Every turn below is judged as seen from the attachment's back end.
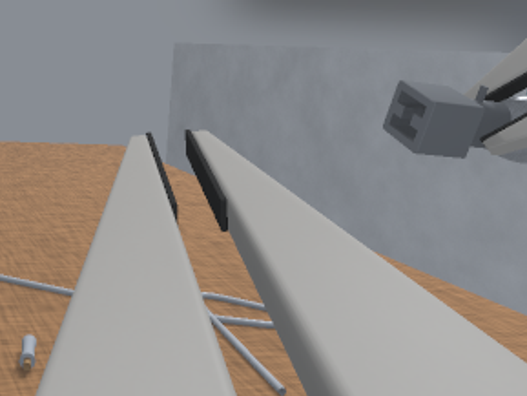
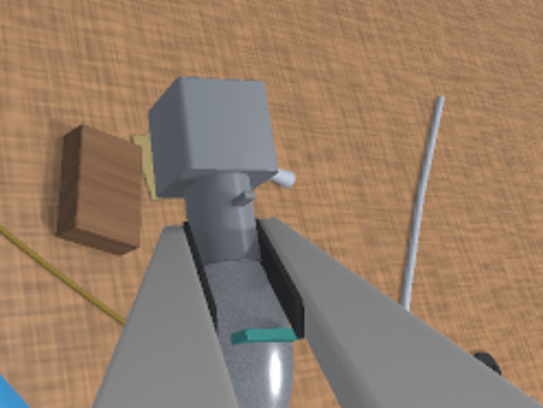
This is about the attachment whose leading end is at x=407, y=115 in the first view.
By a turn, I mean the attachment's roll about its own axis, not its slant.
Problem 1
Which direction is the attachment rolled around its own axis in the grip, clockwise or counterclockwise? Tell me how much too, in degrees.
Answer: Clockwise, 18°

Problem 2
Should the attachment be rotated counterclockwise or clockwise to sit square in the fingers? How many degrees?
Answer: Counterclockwise, 18°
